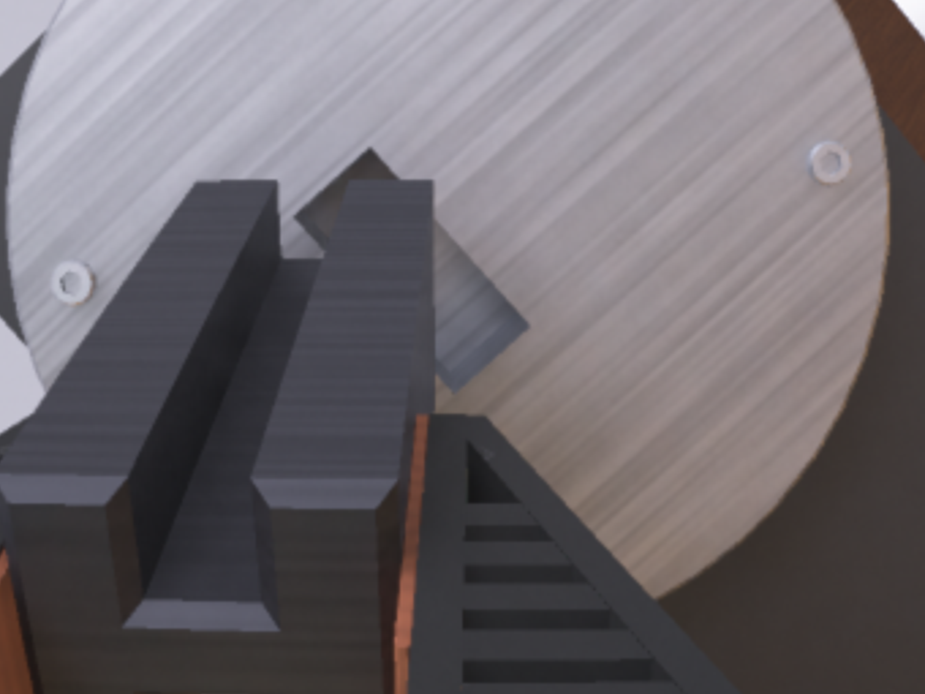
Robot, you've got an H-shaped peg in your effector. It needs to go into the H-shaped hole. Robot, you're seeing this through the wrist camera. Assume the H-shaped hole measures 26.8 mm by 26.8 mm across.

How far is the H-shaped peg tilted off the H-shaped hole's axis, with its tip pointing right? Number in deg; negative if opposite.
+3

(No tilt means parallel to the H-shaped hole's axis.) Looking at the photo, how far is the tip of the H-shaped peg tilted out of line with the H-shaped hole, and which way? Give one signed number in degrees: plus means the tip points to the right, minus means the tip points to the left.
3°

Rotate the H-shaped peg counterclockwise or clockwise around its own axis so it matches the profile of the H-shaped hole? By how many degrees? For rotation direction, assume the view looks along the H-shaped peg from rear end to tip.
Counterclockwise, 41 deg

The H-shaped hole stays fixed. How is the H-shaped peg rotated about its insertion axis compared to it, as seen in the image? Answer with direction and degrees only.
clockwise 41 degrees

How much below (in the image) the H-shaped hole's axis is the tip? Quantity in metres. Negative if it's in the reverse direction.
-0.0044

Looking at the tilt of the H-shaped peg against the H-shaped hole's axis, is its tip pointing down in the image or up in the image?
Up

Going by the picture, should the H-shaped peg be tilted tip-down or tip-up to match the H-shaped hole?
tip-down

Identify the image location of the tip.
[319, 288]

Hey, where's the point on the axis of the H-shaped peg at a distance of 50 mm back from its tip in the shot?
[241, 538]

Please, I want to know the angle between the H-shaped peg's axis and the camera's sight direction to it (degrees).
21 deg

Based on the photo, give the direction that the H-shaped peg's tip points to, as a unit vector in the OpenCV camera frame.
[-0.02, -0.39, 0.92]

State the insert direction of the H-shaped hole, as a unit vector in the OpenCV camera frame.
[-0.08, -0.15, 0.99]

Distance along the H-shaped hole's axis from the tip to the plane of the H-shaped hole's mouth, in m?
Unclear from nearly end-on: roughly 0.0060 to 0.0220 m. A side view would help.

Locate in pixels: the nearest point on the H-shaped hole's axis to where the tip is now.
[357, 331]

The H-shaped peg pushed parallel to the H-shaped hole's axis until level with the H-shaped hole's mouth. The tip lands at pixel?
[326, 278]
